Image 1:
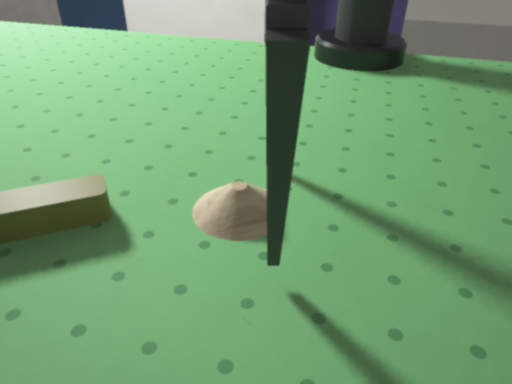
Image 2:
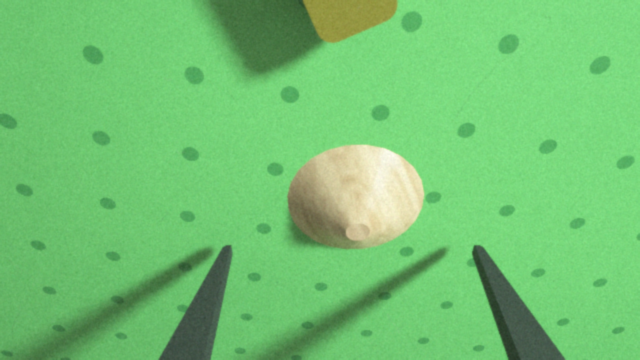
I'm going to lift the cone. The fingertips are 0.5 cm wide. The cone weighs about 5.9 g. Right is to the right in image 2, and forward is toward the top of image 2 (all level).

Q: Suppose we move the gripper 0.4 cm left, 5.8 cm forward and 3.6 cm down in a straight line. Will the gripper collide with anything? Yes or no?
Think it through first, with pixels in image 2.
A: Path of the gripper's tip: (352, 248) to (341, 49)
Height above the table: 0.7 cm to -3.0 cm
After 1.3 cm, a finger hits the table at (476, 215).
Answer: Yes
